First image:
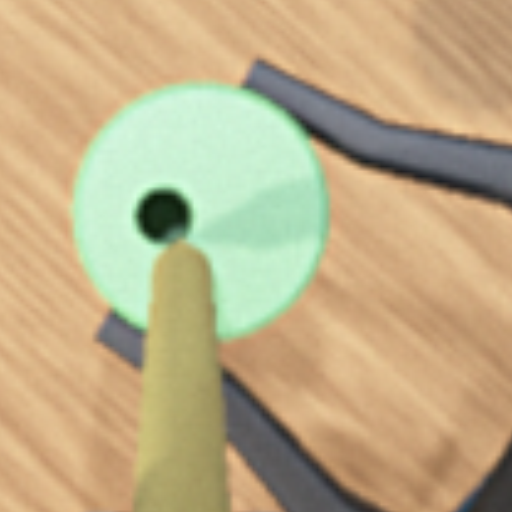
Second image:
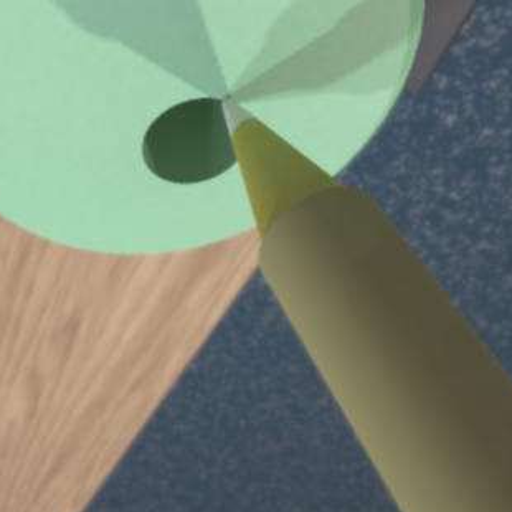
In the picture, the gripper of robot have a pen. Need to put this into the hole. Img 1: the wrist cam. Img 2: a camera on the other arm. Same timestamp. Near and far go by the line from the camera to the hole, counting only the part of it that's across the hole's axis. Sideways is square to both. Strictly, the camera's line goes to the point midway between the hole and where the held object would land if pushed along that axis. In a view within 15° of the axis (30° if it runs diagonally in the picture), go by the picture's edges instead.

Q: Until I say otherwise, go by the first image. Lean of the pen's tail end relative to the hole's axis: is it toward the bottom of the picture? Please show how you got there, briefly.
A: Leading end at (182, 240)
50 mm back along its center line: (182, 331)
If it were straight, that would be at (187, 247)
The difference has a component of 84.2 px toward the bottom of the picture
At about 7.01 px/mm, that's 84.2 / 7.01 = 12.0 mm
Its tail end leans asin(12.0 / 50) = 14° that way, so its leading end points toward the top of the picture
=> Yes
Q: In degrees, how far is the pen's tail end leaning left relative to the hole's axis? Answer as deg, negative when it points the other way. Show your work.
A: Leading end at (182, 240)
50 mm back along its center line: (182, 331)
If it were straight, that would be at (187, 247)
The difference has a component of 4.8 px left
At about 6.95 px/mm, that's 4.8 / 6.95 = 0.7 mm
Its tail end leans asin(0.7 / 50) = 1° that way, so its leading end points right
=> 1
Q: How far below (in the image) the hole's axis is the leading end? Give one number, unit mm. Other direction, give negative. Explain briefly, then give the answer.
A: Leading end at (182, 240), hole at (163, 216)
Gap along the axis ≈ 0.2 mm
Pushed straight in, it lands at (182, 240)
Its miss has a component of 24.4 px toward the bottom of the picture
Scale that way ≈ 5.57 px/mm
Offset = 24.4 / 5.57 = 4.4 mm
=> 4.4
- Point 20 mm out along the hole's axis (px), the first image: (163, 216)
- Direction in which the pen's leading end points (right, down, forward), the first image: [0.00, -0.27, 0.96]
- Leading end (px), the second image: (227, 102)
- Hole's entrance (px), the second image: (195, 143)
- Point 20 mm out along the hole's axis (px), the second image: (218, 292)
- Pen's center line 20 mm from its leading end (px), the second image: (313, 232)
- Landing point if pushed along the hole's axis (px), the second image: (226, 101)
